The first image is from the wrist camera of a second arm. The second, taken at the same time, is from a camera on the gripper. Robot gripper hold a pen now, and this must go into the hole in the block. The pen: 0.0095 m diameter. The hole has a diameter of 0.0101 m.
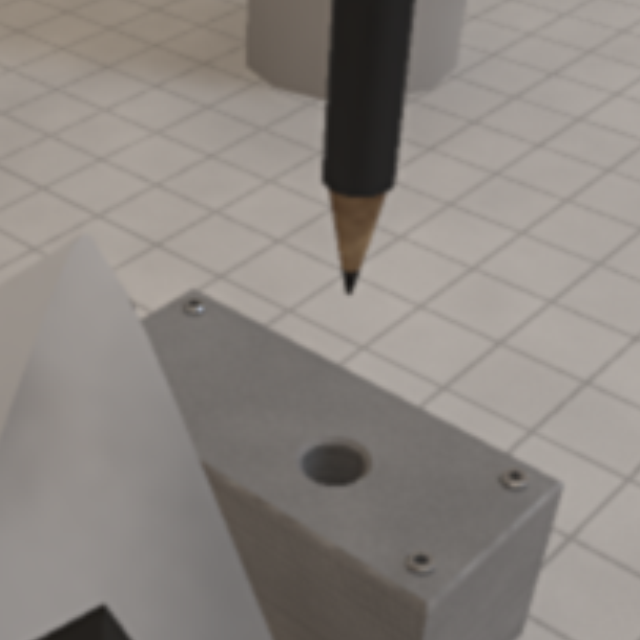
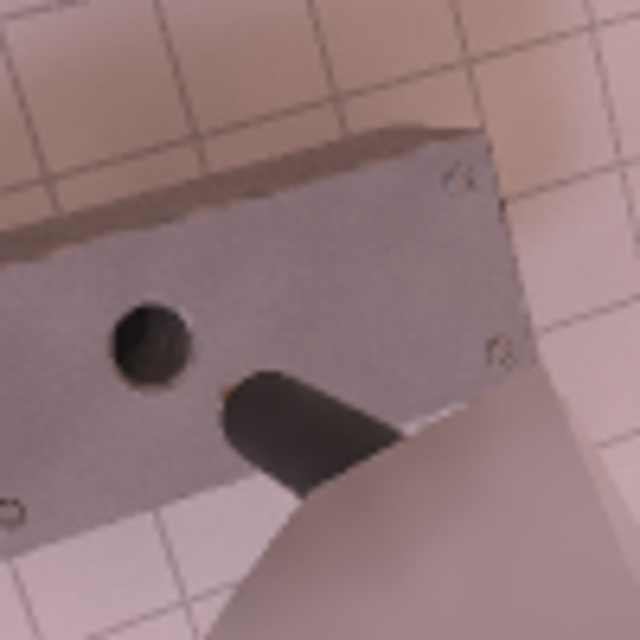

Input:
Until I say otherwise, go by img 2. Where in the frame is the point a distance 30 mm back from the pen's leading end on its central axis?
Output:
(307, 441)

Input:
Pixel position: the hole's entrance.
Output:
(153, 345)

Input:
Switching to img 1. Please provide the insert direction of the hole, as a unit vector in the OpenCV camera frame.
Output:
[0.02, 0.70, 0.71]

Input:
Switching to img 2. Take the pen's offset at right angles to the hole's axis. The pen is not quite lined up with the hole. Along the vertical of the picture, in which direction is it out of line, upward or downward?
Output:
Downward

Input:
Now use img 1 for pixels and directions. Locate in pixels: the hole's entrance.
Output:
(333, 460)

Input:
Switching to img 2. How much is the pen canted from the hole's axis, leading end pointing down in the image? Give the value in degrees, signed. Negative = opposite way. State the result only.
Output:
0

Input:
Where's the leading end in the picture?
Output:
(224, 391)

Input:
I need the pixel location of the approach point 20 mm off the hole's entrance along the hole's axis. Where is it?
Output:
(192, 369)

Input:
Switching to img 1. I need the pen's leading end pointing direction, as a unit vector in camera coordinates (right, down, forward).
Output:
[0.02, 0.70, 0.71]

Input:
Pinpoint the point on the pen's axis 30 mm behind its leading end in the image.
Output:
(366, 78)

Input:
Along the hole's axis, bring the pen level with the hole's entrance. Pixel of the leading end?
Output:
(335, 454)

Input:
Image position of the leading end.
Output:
(349, 292)

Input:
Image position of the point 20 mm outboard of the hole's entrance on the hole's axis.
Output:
(342, 356)

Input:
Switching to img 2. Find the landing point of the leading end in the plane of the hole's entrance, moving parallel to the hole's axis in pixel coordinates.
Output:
(162, 354)

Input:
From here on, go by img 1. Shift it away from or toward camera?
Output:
Toward

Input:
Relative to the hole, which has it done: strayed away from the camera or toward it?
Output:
away
